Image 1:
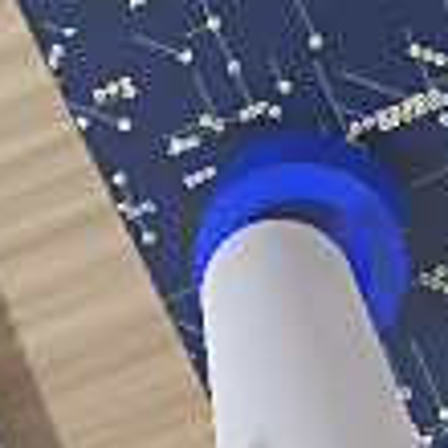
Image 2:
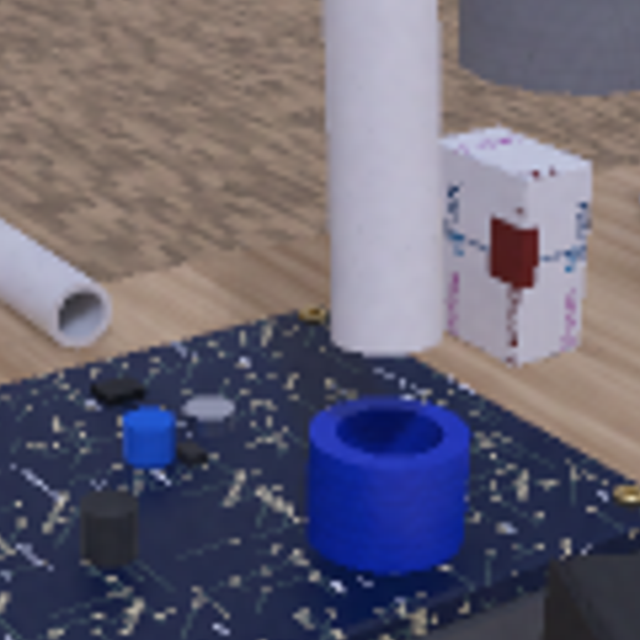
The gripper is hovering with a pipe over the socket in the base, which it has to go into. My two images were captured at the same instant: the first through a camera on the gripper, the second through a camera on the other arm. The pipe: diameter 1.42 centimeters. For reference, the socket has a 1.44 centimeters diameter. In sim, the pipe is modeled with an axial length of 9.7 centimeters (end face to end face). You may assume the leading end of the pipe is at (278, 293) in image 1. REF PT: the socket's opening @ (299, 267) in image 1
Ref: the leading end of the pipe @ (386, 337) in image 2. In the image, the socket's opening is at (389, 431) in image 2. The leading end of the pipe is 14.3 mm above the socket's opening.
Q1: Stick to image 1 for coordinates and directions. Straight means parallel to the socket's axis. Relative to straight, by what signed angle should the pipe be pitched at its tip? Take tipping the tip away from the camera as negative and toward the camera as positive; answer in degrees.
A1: +2.4°
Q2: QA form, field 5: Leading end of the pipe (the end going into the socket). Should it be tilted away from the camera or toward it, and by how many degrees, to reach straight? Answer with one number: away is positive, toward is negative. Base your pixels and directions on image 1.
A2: -2.4°
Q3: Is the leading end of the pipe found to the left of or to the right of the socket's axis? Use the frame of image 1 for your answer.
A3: left
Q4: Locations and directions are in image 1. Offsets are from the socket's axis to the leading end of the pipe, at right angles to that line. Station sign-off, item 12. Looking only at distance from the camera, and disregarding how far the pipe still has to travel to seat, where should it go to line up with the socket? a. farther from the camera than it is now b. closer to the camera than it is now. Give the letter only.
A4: a
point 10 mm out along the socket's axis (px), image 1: (295, 295)
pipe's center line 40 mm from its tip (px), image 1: (312, 431)
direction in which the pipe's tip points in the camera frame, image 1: [-0.11, -0.22, 0.97]
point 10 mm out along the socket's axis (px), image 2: (393, 362)
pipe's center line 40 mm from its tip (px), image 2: (381, 26)
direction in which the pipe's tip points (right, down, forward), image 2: [0.05, 0.96, 0.29]
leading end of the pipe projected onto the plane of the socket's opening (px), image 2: (382, 437)
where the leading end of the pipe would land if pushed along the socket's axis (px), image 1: (285, 253)
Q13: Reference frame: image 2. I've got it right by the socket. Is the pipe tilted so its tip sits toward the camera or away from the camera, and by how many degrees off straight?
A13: Tip toward the camera, 5.7°
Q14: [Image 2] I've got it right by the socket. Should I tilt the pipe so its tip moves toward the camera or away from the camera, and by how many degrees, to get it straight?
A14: Tip away from the camera, 5.7°
